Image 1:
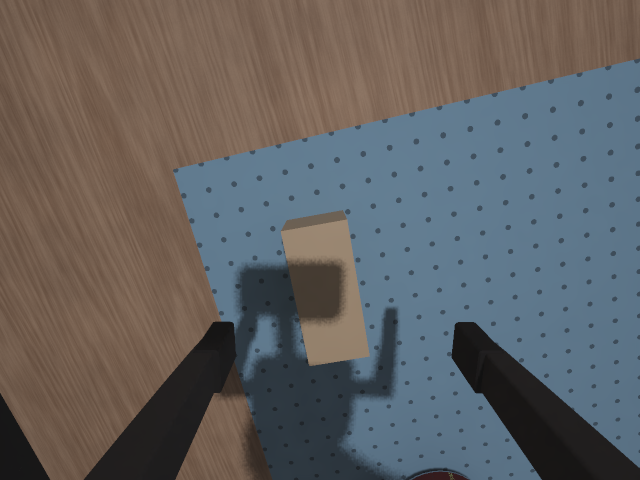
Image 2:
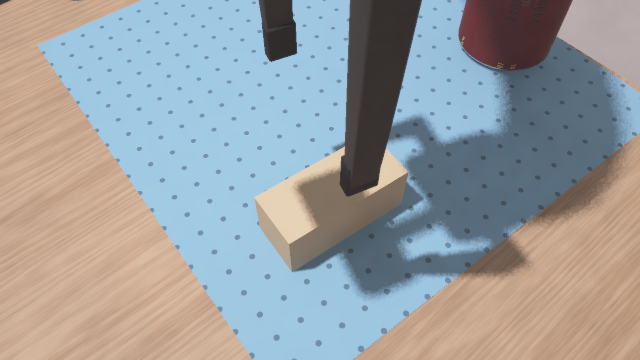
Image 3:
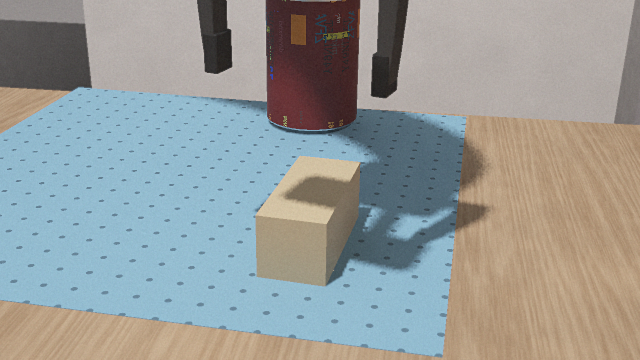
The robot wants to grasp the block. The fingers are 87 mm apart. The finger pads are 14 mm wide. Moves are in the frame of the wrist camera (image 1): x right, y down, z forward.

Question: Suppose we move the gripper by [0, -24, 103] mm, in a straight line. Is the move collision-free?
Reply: No.

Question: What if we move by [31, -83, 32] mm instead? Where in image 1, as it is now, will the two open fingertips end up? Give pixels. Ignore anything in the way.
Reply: [315, 153] and [490, 154]

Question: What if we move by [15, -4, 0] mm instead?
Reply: [273, 330] and [491, 330]

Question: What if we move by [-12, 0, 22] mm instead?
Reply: [221, 325] and [407, 326]

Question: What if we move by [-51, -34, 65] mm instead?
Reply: [176, 250] and [323, 250]

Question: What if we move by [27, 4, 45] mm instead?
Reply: [307, 321] and [470, 322]

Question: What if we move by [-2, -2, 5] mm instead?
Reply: [234, 331] and [444, 332]

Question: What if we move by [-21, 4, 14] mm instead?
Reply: [196, 339] and [393, 339]

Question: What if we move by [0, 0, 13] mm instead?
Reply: [242, 331] and [441, 331]
